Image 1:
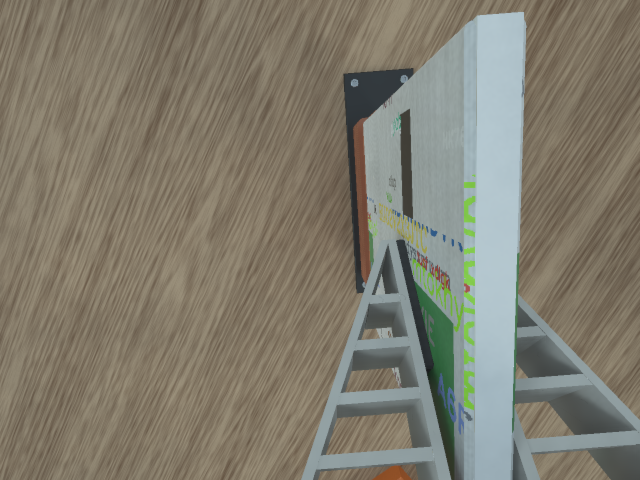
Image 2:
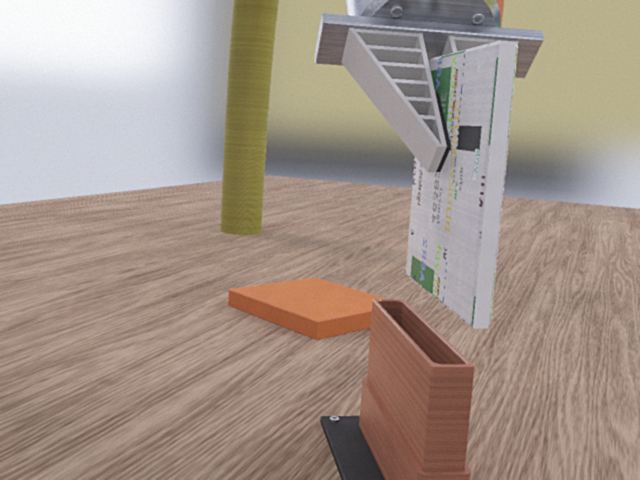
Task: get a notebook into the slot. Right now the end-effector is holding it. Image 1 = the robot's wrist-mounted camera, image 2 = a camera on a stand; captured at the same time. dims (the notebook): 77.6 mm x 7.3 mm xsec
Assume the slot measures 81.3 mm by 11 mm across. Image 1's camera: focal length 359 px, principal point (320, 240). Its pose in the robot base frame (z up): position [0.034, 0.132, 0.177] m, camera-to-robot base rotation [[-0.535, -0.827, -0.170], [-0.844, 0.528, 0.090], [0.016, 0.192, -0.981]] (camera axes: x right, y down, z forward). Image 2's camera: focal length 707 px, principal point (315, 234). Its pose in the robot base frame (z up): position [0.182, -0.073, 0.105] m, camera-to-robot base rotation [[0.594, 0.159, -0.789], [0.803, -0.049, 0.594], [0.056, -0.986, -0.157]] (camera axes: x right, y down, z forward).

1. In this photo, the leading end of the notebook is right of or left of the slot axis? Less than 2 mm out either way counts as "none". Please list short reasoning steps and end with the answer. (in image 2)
Leading end at (442, 298), slot at (416, 327)
Gap along the axis ≈ 11.0 mm
Pushed straight in, it lands at (439, 326)
Its miss has a component of 23.4 px right
Scale that way ≈ 2.67 px/mm
Offset = 23.4 / 2.67 = 8.8 mm
Answer: right
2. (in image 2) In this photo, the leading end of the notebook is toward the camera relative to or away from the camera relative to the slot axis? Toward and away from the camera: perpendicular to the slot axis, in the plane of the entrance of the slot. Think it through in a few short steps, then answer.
Image 2: leading end at (442, 298), slot at (416, 327)
Image 1: leading end at (377, 226), slot at (396, 216)
Let g be the gap along the axis, d the offset away from image 2's camera, and s the offset to the right in image 2
s ≈ 8.8 mm
In image 2 it looks 11.8 mm out along the axis: 0.96 g + 0.27 d = 11.8
In image 1 it looks 6.9 mm across the axis (down is positive): 0.97 d + 0.26 s = 6.9
Solving: g = 11.0 mm, d = 4.8 mm
Answer: away
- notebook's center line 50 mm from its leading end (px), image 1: (412, 258)
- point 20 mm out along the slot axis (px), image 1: (409, 223)
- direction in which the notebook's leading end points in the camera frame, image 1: [-0.02, -0.19, 0.98]
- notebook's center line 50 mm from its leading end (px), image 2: (453, 166)
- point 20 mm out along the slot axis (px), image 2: (420, 275)
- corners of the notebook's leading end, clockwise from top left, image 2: (407, 275), (419, 276), (487, 327), (472, 327)
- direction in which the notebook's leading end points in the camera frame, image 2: [-0.06, 0.99, 0.16]
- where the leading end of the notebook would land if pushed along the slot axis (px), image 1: (372, 222)
